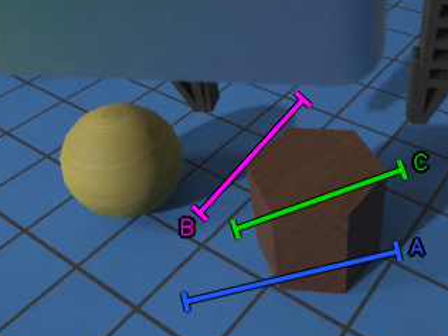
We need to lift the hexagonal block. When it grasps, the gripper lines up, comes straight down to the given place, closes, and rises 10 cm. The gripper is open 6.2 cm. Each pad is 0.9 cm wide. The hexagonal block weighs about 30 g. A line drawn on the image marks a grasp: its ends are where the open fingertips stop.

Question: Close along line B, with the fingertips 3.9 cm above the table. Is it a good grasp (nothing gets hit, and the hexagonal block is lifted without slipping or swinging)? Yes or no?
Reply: No
